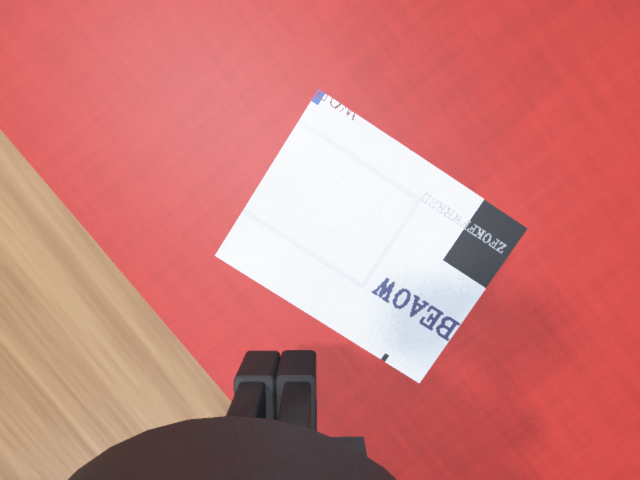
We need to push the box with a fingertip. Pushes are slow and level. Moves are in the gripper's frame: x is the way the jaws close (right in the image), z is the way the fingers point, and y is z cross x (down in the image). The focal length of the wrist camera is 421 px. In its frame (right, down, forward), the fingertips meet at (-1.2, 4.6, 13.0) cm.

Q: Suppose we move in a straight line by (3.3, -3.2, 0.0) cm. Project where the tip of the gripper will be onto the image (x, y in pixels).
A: (391, 286)

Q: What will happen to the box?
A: It slides, and turns counterclockwise by about 35° (seen from above).

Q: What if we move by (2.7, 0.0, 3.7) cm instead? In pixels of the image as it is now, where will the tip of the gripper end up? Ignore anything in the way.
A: (357, 345)

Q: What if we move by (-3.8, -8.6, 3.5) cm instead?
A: (183, 125)

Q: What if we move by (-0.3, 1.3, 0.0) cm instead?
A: (271, 429)

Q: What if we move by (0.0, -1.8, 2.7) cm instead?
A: (287, 309)

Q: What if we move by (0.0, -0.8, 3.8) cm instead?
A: (289, 325)
